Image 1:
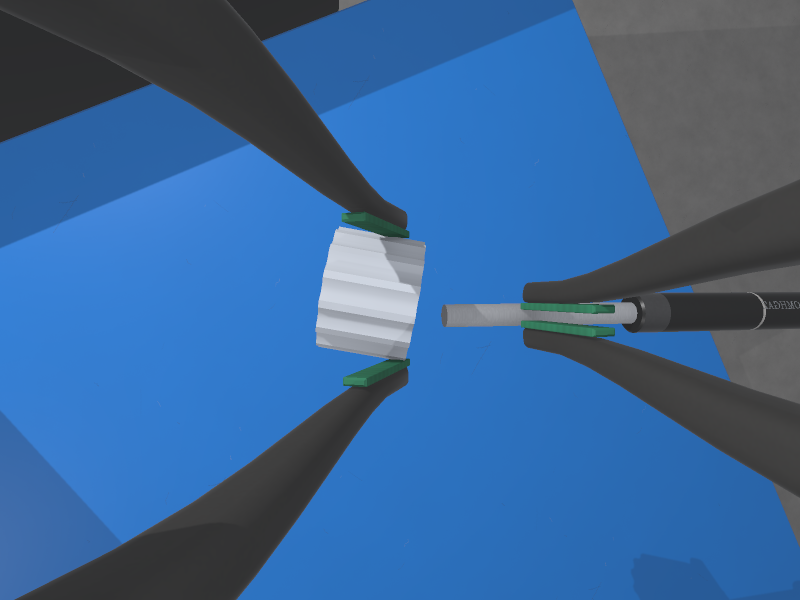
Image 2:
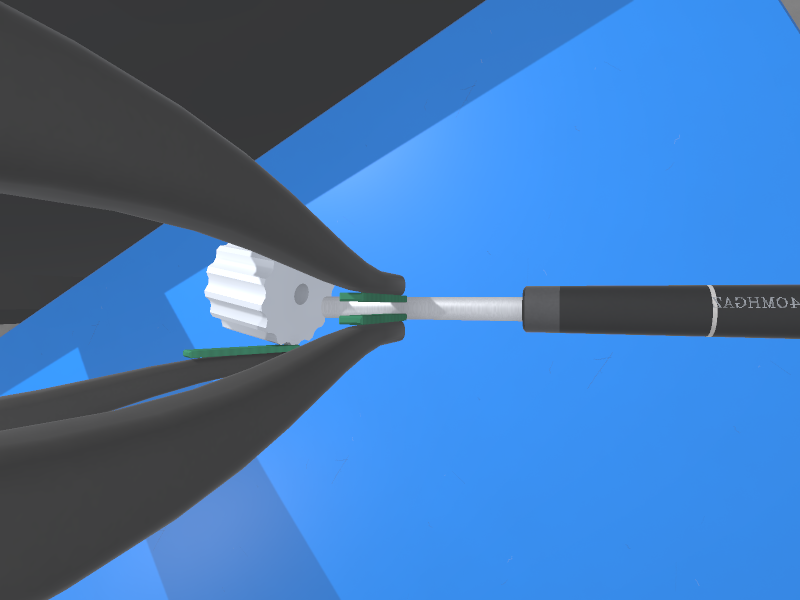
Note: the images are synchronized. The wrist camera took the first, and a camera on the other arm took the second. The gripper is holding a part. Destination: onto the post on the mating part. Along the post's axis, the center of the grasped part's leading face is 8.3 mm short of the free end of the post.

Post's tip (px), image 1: [444, 315]
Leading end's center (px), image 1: [414, 302]
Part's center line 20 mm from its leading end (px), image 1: [339, 288]
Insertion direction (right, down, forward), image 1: [0.98, -0.01, 0.19]
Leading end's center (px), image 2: [301, 294]
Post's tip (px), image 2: [326, 307]
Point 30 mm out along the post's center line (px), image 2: [240, 306]
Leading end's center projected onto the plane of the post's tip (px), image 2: [326, 294]
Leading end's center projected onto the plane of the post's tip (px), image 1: [444, 301]
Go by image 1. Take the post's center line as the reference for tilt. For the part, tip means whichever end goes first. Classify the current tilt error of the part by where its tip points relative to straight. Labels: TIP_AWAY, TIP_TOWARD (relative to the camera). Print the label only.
TIP_TOWARD
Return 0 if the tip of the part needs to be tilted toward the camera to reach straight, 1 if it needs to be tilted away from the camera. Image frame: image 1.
1
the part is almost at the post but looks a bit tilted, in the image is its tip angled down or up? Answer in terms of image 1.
its tip is angled down.
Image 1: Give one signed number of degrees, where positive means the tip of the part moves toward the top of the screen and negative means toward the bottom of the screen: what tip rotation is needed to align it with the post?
11
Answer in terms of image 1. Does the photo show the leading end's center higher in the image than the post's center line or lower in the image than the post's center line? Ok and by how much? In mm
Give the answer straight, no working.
Higher, 4 mm
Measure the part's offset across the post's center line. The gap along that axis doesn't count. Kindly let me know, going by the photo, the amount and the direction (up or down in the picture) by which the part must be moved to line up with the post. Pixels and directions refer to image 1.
Down, 4 mm
